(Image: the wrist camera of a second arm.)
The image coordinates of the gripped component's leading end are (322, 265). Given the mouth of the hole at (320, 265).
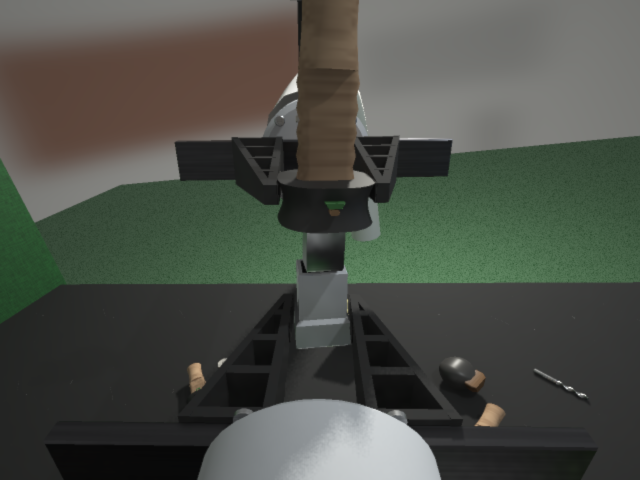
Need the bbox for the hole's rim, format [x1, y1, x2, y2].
[300, 258, 342, 273]
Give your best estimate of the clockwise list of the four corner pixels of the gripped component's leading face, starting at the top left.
(303, 261), (336, 259), (342, 270), (307, 272)
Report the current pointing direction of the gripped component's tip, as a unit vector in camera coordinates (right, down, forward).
[-0.02, 0.93, 0.37]
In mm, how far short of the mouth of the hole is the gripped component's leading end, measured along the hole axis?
2.9 mm
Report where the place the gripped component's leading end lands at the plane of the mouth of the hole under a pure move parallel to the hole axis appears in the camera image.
(322, 272)
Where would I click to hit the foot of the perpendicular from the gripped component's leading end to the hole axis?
(320, 258)
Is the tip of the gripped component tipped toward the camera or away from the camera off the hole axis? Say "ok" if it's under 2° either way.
ok
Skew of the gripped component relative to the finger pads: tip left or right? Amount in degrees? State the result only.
left, 1.6°
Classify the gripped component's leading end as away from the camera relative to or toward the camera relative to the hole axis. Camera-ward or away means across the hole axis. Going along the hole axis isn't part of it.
toward
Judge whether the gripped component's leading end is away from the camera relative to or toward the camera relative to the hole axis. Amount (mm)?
toward, 5.9 mm
